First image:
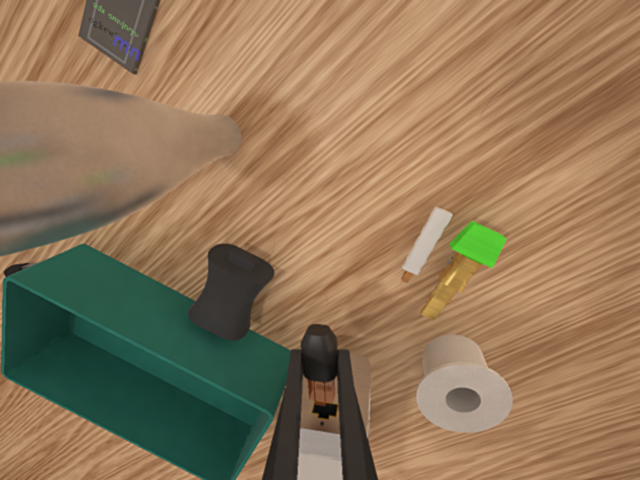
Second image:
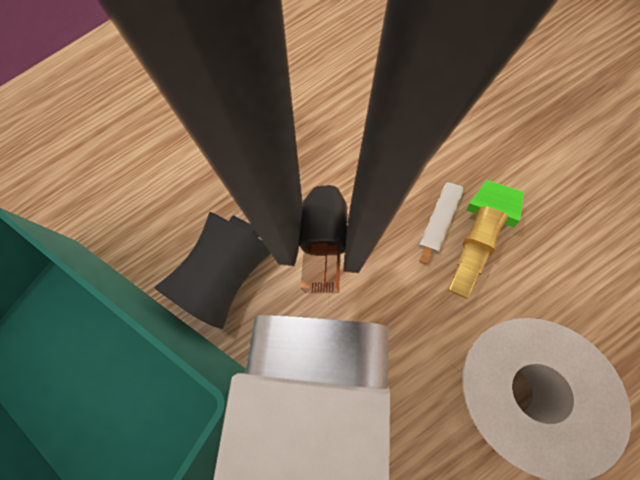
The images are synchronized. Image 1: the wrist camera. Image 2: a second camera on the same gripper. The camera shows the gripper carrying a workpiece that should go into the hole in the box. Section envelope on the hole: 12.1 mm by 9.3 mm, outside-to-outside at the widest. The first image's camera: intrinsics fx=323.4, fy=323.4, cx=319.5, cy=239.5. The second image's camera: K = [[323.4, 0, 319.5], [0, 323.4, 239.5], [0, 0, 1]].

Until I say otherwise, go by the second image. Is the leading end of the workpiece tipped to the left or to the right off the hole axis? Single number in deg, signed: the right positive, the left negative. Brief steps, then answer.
Leading end at (320, 291)
30 mm back along its center line: (324, 210)
If it were straight, that would be at (327, 209)
The difference has a component of 2.7 px to the left
At about 2.76 px/mm, that's 2.7 / 2.76 = 1.0 mm
Its rear end leans asin(1.0 / 30) = 2° that way, so its leading end points to the right
Final answer: +2
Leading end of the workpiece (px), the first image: (322, 396)
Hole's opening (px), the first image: (325, 408)
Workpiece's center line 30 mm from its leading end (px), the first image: (319, 344)
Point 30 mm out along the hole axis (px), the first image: (324, 361)
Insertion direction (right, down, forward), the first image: [0.02, 0.93, 0.37]
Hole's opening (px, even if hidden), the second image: (320, 324)
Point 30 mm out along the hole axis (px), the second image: (328, 238)
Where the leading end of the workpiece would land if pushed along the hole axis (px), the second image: (316, 323)
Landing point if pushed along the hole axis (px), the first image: (322, 412)
